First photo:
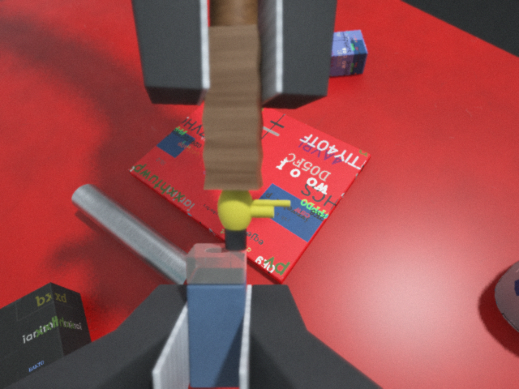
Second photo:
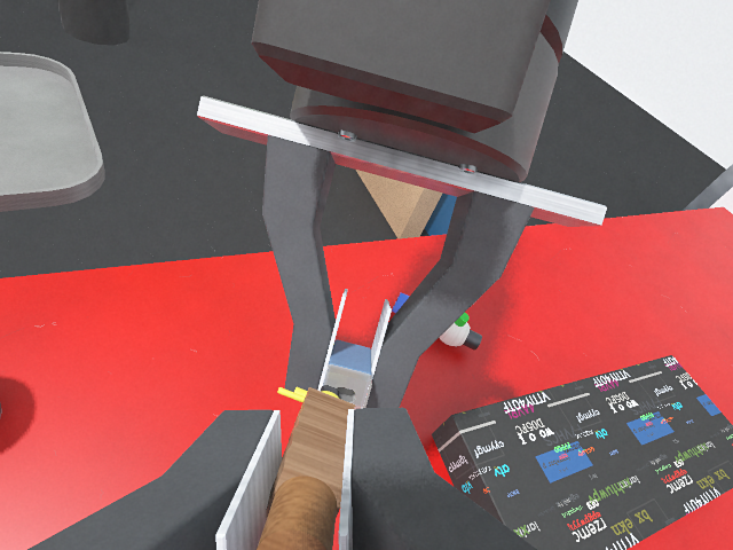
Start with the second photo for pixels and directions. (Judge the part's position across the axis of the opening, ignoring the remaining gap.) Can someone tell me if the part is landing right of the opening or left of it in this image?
It's landing left of it.

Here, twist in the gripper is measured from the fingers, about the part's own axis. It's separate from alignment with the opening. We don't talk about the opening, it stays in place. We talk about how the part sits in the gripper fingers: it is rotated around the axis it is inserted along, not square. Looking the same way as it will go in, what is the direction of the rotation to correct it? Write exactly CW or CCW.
CCW

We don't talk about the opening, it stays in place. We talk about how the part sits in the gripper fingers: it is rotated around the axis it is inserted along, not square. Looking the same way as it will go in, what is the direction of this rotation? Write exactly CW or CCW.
CW

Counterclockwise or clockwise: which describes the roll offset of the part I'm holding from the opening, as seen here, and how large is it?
Clockwise, 7.4°.

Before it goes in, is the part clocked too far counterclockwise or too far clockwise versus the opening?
clockwise
